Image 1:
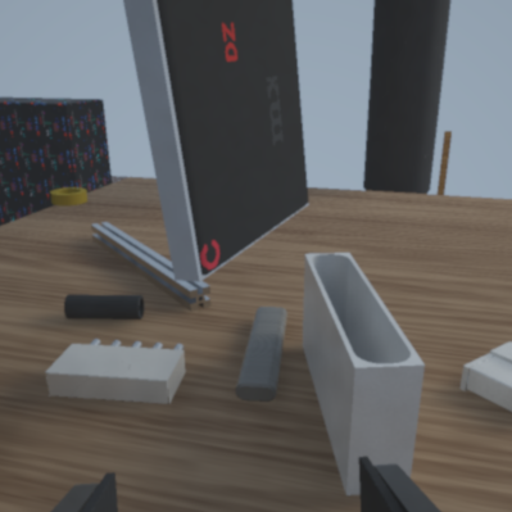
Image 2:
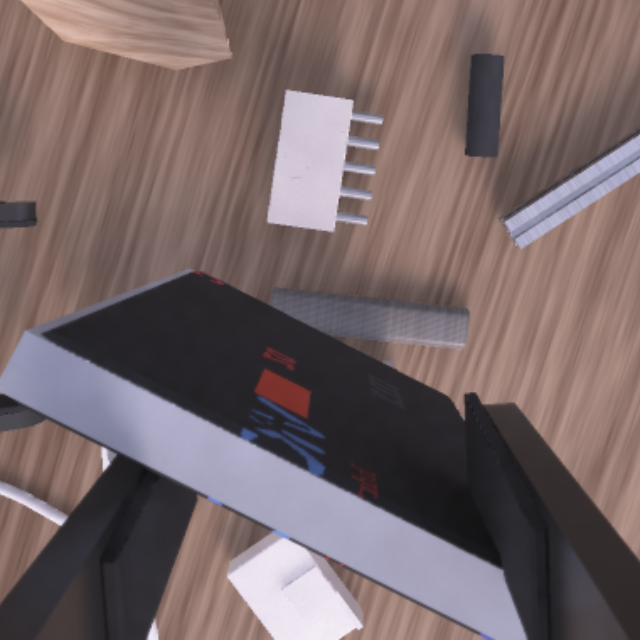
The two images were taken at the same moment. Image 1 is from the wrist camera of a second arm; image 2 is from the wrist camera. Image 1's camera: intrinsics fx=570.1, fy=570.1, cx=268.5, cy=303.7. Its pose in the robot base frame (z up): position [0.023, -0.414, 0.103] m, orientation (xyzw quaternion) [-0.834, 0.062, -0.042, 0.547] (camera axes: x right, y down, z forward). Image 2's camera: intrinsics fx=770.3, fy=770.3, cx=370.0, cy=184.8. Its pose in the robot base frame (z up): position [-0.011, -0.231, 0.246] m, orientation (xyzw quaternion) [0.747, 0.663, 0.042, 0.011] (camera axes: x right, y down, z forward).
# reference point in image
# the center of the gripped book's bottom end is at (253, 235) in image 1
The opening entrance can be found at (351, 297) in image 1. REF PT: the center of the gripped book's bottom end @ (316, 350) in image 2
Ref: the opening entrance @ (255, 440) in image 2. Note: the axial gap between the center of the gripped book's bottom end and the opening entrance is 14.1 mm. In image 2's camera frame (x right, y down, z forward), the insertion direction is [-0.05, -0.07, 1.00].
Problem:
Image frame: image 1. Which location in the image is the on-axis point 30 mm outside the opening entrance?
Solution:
(358, 197)
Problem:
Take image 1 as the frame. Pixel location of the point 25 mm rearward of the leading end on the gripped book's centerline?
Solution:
(243, 155)
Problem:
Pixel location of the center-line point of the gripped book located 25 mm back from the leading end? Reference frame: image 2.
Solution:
(314, 369)
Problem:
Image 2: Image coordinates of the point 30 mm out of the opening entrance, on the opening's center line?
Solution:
(242, 491)
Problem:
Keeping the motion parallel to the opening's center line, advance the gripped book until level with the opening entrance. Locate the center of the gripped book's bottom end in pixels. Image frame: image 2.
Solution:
(318, 335)
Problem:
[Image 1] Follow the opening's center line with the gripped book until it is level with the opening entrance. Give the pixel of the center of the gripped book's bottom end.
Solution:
(253, 277)
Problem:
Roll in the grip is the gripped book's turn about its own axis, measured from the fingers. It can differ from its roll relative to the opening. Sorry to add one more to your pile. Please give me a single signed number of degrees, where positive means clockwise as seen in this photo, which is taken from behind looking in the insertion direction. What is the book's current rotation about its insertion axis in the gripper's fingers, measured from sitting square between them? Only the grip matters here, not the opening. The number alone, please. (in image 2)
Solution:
30
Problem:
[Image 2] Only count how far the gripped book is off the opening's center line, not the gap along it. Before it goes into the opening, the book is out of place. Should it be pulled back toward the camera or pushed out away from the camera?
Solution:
Pushed out
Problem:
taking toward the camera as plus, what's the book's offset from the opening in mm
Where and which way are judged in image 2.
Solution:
+32 mm
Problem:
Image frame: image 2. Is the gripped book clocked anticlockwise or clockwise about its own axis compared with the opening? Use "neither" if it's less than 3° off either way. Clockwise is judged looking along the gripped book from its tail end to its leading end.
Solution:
Clockwise
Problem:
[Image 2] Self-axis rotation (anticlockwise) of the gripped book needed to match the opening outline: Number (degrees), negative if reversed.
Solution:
30
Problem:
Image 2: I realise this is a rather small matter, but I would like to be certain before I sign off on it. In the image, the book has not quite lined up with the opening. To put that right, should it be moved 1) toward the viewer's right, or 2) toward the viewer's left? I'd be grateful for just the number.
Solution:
2
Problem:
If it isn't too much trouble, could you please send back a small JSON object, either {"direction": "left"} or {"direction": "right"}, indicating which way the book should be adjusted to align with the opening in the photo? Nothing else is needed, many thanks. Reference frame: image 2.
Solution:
{"direction": "left"}
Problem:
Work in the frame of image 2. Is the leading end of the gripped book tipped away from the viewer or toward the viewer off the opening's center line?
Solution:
Away
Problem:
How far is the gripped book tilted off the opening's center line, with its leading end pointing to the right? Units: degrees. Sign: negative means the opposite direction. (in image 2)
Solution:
1
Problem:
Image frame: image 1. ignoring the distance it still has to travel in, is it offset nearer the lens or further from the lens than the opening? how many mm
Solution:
further from the lens, 15 mm
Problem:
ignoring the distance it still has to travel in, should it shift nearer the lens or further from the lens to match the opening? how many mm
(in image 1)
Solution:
nearer the lens, 15 mm
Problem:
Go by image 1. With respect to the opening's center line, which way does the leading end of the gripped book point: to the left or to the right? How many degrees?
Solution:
Right, 6°
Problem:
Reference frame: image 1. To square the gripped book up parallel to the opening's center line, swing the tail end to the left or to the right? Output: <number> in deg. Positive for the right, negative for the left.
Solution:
6
